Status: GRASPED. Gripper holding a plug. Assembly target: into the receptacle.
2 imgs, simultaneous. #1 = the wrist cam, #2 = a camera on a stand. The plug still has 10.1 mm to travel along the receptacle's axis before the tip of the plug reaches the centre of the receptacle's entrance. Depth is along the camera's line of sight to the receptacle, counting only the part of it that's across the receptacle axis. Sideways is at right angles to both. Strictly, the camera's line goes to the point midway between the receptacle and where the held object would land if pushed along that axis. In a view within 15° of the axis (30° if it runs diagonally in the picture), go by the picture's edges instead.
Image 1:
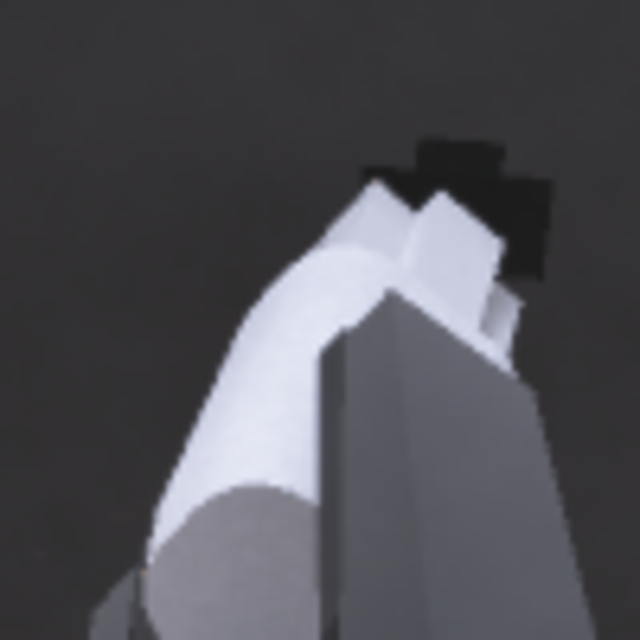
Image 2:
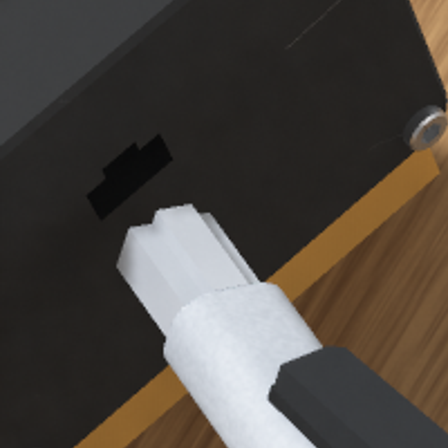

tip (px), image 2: (162, 238)
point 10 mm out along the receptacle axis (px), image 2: (180, 226)
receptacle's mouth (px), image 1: (453, 223)
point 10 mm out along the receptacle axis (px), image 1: (458, 294)
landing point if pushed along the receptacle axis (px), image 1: (410, 206)
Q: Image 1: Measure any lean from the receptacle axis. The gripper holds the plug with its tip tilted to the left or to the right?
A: The tip is tilted to the right.
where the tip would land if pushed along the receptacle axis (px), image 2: (111, 188)
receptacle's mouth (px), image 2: (130, 177)
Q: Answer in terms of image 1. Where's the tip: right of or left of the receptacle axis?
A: left
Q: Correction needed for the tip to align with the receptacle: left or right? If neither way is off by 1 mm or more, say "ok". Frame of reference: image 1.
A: right
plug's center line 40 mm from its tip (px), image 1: (313, 561)
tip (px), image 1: (414, 278)
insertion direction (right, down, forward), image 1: [0.00, -0.46, 0.89]
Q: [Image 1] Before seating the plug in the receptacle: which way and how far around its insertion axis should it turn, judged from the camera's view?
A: counterclockwise 34.5°
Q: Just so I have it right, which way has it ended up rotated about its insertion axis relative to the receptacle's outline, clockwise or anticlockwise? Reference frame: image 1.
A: Clockwise
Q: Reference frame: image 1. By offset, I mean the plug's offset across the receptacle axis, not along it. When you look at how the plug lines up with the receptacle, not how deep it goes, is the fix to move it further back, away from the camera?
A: Yes
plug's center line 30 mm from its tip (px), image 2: (281, 405)
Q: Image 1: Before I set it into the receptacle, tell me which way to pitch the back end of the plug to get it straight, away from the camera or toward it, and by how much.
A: Away from the camera by 5.4°
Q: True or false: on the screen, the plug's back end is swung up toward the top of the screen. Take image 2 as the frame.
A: False
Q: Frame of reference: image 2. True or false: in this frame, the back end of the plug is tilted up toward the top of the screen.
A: False
